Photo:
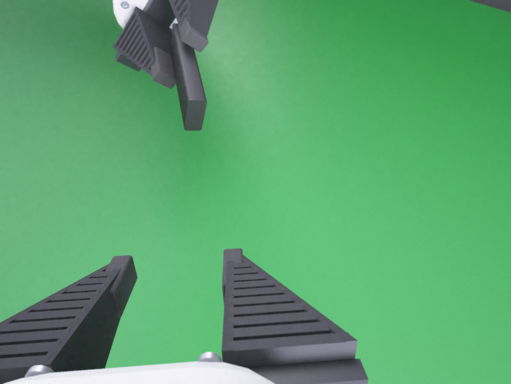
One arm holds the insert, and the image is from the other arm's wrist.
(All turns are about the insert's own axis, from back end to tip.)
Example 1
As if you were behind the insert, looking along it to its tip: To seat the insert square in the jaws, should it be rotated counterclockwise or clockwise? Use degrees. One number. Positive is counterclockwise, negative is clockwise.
29

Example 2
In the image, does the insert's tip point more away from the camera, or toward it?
Toward

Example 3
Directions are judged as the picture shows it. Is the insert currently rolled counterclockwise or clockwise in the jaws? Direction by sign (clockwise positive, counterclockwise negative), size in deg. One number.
-29
